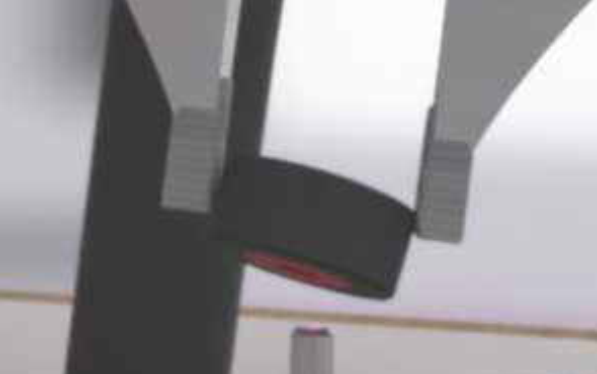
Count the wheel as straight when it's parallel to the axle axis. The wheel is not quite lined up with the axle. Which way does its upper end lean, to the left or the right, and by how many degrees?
To the right, 15°
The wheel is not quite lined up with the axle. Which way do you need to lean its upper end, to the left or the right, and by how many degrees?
To the left, 15°
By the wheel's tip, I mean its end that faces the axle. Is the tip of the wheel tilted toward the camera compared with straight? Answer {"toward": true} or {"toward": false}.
{"toward": true}
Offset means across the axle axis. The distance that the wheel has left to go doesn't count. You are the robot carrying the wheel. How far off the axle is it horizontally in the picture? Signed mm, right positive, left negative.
-3.7 mm
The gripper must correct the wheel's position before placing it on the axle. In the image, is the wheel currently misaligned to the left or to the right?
To the left
